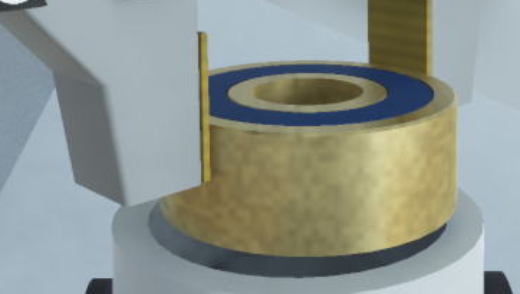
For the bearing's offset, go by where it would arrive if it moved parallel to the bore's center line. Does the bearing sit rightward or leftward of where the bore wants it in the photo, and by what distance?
Rightward, 1.2 mm
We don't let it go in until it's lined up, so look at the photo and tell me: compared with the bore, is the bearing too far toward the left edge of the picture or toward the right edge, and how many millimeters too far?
Toward the right edge, 1.2 mm
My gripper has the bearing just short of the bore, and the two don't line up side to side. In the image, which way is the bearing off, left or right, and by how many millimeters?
Right, 1.2 mm
